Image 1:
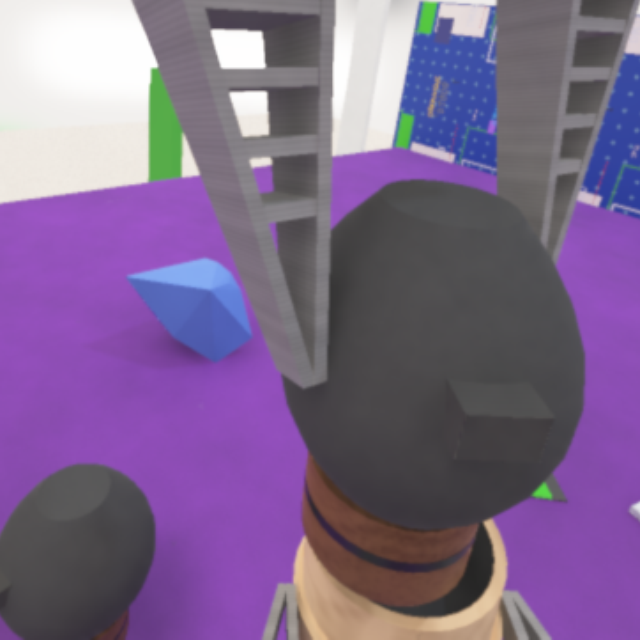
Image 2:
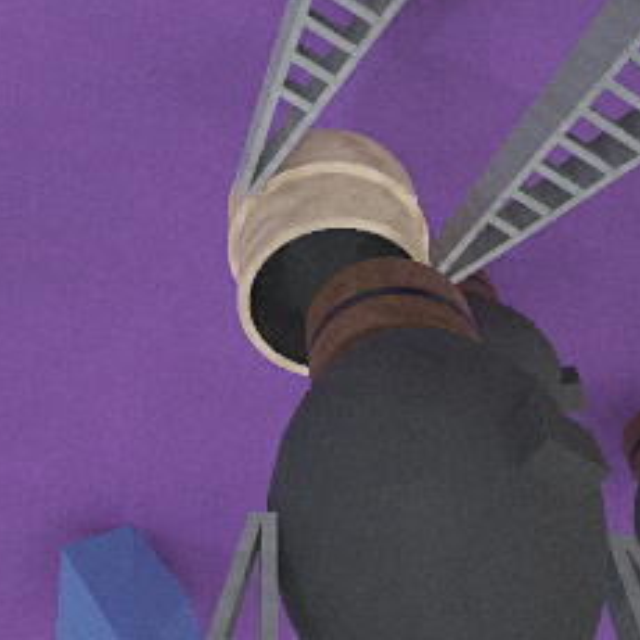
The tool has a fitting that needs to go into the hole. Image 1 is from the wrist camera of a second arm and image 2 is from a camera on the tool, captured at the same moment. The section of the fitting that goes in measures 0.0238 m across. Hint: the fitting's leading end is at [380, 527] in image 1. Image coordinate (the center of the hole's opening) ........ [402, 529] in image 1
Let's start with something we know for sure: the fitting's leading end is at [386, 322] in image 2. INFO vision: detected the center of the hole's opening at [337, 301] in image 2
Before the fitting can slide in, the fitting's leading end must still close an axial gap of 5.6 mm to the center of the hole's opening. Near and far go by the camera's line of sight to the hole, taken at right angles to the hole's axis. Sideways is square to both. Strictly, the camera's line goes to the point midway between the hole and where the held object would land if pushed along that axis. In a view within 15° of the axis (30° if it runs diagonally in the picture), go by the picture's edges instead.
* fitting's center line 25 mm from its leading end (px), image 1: [409, 389]
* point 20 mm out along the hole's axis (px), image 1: [417, 428]
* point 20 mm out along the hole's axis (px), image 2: [356, 407]
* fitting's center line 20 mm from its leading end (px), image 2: [411, 433]
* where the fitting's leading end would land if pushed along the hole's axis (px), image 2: [380, 296]
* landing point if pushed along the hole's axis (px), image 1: [377, 554]
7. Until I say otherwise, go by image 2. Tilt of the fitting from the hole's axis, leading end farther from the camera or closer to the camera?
farther
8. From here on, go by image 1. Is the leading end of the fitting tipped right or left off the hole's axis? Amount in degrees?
2.8° left
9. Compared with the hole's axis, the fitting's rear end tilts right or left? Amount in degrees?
2.8° right
